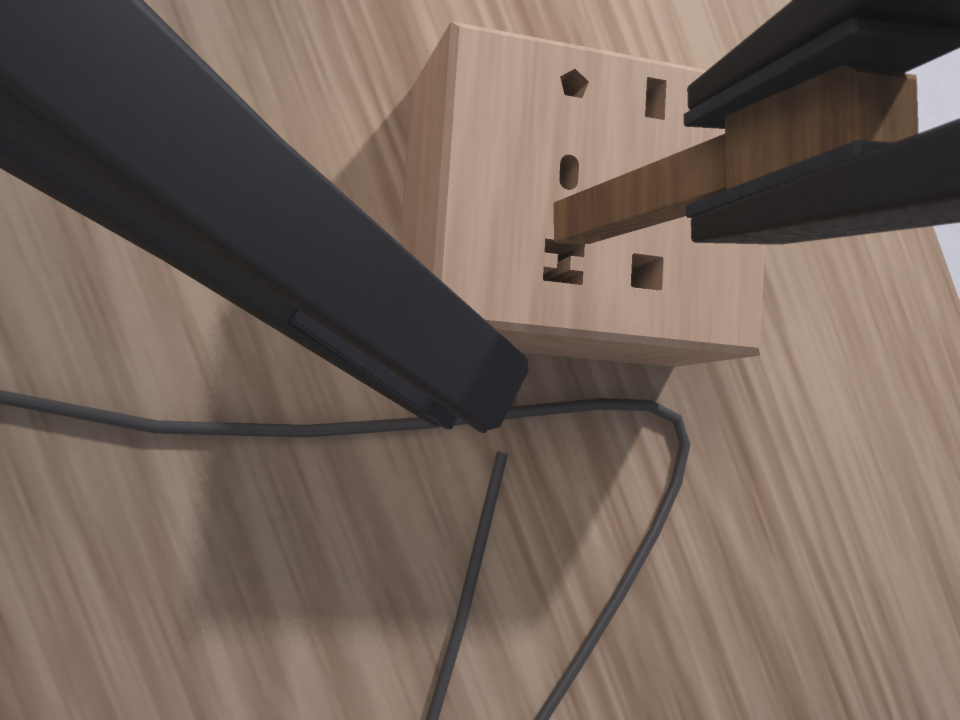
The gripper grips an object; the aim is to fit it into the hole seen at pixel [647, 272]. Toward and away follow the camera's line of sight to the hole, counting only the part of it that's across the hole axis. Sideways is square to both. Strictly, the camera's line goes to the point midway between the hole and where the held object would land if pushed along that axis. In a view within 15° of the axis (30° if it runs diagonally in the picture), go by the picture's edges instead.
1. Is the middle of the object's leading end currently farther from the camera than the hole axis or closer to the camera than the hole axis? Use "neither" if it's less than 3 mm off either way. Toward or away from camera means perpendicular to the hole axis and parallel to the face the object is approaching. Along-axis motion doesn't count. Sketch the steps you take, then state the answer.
Leading end at (571,223), hole at (647,272)
Gap along the axis ≈ 34.9 mm
Pushed straight in, it lands at (514,255)
Its miss has a component of 115.2 px closer to the camera
Scale that way ≈ 4.02 px/mm
Offset = 115.2 / 4.02 = 28.7 mm
So: Closer

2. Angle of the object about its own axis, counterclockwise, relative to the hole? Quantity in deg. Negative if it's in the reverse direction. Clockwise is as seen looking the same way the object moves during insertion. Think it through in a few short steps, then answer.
Across its leading end, its midline runs from (571,202) to (572,243)
Matched to the hole, that would run from (573,203) to (570,243)
So it's rolled about 6° counterclockwise
So: 6

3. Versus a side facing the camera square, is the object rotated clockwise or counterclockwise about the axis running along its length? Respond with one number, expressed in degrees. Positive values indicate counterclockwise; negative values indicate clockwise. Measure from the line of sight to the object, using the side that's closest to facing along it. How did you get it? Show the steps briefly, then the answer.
Across its leading end, its midline runs from (571,202) to (572,243)
Square to the camera, that would run from (565,203) to (578,242)
So it's rolled about 19° clockwise
So: -19

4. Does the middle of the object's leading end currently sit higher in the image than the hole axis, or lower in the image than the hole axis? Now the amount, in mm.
Higher, 15.7 mm

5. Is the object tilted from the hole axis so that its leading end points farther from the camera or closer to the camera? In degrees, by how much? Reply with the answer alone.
Closer, 5°

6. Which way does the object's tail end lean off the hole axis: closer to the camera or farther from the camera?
Farther

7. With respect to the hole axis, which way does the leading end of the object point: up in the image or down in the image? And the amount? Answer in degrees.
Up, 5°

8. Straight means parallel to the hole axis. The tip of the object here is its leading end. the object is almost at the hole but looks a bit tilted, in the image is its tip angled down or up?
its tip is angled up.
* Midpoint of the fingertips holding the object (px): (729,168)
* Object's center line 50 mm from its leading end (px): (741,165)
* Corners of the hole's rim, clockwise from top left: (632,253), (663,257), (662,290), (630,287)
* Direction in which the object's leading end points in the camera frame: [-0.38, 0.03, 0.92]
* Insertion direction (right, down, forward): [-0.27, 0.07, 0.96]
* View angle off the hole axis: 28°
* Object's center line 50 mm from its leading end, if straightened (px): (706,147)
